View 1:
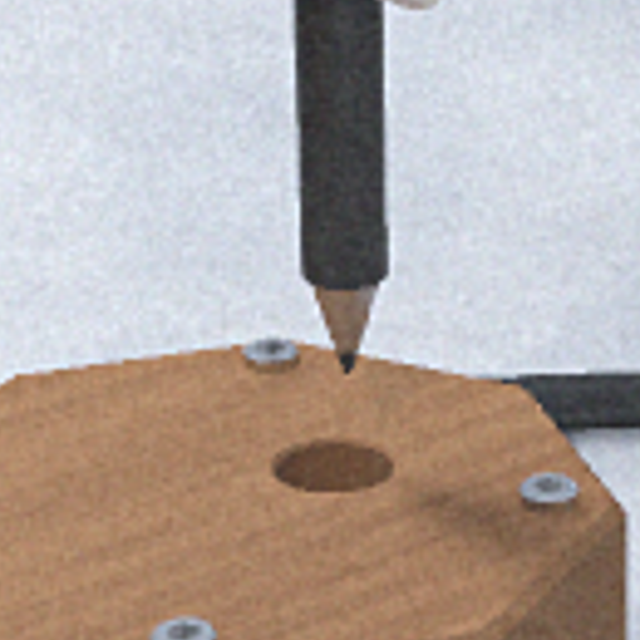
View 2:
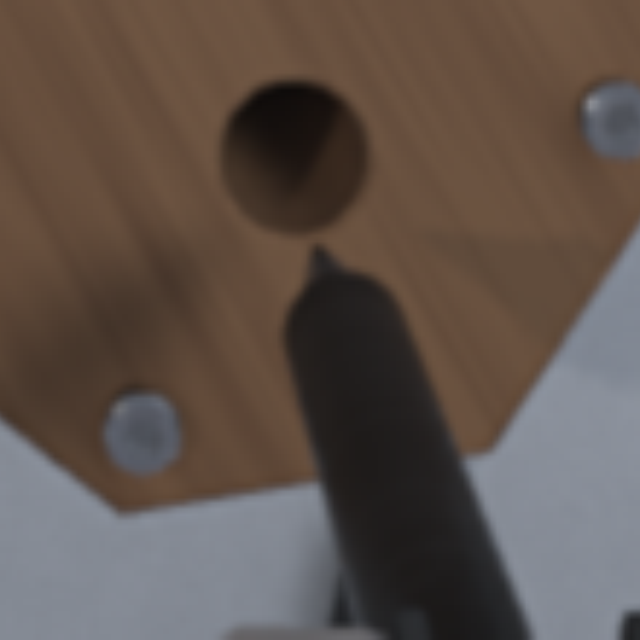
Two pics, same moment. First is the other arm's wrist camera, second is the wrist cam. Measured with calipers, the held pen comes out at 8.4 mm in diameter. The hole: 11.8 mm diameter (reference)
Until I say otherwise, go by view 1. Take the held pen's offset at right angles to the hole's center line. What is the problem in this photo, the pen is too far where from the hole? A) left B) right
B
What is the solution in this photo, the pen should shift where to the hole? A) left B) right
A
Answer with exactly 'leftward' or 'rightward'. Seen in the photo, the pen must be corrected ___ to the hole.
leftward
